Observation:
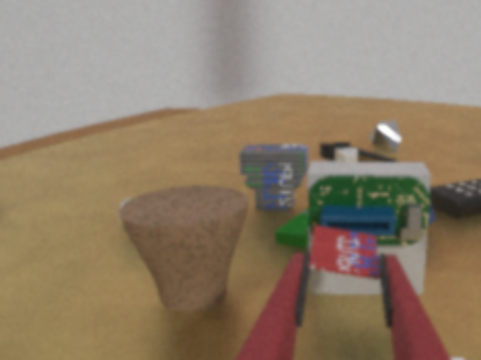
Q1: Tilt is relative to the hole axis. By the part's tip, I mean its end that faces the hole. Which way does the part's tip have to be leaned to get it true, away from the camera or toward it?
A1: Away

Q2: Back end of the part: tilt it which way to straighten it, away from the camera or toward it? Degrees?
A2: Toward the camera, 3°

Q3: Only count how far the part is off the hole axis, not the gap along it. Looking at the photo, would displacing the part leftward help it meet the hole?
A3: No

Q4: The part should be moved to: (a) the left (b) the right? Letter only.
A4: b

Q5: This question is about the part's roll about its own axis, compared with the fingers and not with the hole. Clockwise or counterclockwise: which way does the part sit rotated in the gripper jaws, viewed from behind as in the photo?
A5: Clockwise

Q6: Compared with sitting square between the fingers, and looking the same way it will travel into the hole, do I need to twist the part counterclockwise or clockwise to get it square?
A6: counterclockwise

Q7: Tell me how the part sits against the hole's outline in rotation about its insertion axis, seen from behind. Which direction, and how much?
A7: Clockwise, 10 degrees

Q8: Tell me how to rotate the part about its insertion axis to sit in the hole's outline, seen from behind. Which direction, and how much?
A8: Counterclockwise, 10 degrees

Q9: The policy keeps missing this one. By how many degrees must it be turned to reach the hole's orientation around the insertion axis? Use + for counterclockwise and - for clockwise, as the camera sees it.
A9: 10°

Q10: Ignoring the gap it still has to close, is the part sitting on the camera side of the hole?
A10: Yes

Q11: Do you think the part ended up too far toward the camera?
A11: Yes
